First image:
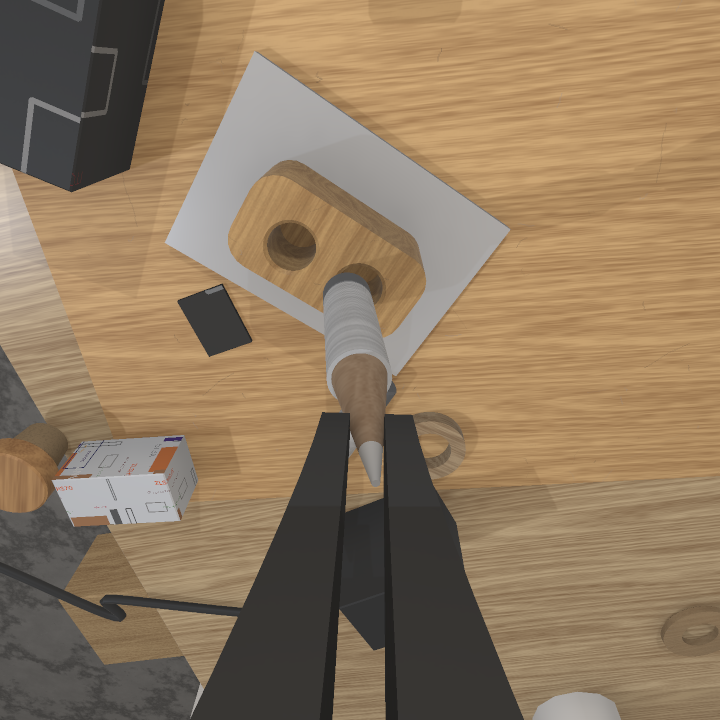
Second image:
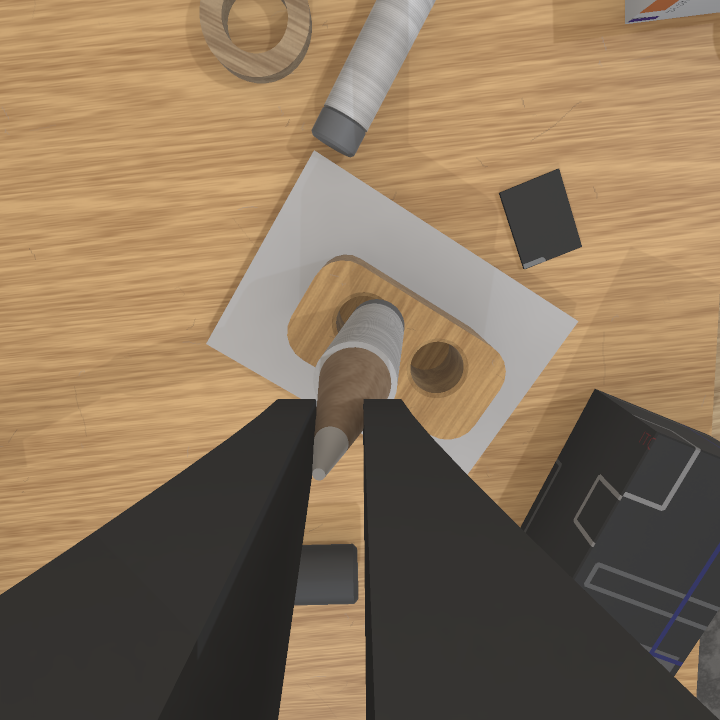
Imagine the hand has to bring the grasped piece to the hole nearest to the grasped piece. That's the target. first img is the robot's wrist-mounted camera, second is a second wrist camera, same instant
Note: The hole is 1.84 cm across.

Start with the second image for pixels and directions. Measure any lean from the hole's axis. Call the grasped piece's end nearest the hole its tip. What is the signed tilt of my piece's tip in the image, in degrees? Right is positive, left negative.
6.0°
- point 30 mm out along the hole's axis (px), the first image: (356, 321)
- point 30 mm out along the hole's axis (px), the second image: (364, 342)
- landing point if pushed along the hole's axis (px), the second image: (376, 323)
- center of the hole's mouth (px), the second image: (363, 323)
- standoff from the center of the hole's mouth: 5 mm
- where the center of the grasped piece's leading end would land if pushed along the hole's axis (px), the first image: (347, 289)
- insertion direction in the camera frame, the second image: [0.00, -0.24, 0.97]
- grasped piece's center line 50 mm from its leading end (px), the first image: (356, 355)
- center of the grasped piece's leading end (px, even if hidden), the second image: (377, 326)
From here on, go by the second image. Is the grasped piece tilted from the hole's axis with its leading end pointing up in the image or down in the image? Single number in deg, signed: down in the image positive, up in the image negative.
-0.4
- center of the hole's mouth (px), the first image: (358, 289)
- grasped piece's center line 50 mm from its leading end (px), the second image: (361, 365)
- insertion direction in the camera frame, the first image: [0.03, -0.47, 0.88]
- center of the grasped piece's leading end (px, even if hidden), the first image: (346, 294)
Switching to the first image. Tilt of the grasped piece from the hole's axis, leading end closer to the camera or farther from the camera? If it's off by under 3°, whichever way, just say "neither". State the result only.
neither
